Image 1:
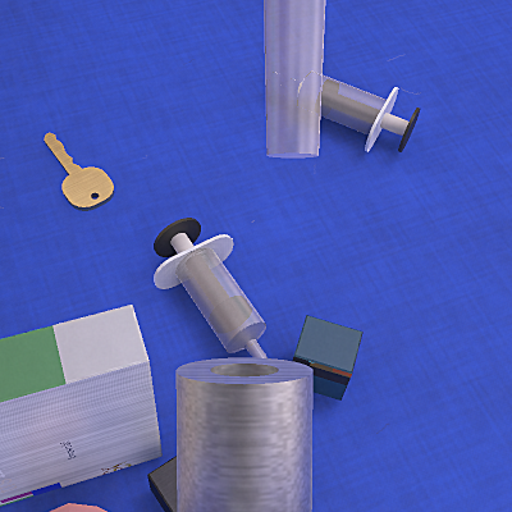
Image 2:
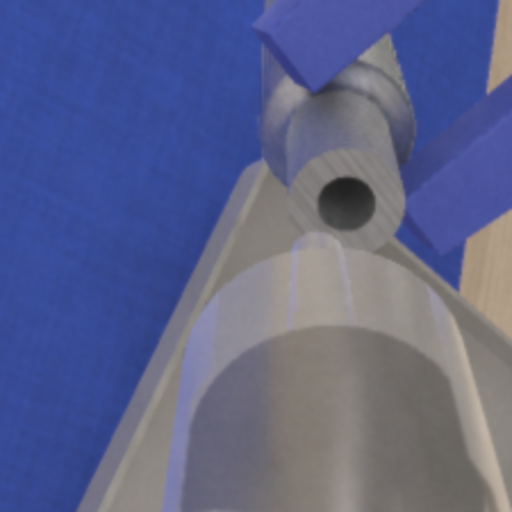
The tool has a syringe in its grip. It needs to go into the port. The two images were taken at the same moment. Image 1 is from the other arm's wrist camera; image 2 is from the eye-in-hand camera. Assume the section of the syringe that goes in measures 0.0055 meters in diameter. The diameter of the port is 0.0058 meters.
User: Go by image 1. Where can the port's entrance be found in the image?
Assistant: [244, 369]
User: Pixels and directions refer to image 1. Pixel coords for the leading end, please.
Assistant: [292, 155]
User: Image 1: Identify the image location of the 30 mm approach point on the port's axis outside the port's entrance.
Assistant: [244, 9]
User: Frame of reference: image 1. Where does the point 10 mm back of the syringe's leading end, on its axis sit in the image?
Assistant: [294, 35]
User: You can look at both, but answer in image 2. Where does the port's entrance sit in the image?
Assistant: [346, 204]
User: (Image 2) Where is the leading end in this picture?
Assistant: [317, 255]
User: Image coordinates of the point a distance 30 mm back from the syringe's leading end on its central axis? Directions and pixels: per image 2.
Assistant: [330, 444]
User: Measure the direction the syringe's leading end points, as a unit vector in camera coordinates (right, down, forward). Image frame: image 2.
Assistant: [-0.08, -0.36, 0.93]
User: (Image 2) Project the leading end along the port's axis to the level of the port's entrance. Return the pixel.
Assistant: [312, 179]
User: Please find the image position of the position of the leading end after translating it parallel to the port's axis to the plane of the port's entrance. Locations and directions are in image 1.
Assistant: [291, 367]
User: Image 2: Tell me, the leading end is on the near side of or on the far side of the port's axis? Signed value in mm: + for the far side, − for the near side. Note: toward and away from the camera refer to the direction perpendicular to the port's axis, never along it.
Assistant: -3
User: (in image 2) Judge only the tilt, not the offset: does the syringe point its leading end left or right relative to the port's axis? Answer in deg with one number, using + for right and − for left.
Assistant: -0.1
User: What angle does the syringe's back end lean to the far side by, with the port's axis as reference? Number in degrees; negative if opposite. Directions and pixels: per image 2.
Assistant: -0.6
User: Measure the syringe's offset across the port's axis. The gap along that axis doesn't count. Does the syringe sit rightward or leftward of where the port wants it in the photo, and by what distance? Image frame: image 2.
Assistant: Leftward, 3 mm
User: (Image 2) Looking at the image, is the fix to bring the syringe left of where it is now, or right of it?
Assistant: The fix is to bring it right.
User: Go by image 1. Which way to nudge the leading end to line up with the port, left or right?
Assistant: left
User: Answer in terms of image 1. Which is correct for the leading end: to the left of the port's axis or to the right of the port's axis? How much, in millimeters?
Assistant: right, 4 mm
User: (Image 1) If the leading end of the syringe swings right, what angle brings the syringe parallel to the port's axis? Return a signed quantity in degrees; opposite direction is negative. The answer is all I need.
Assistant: 0.4
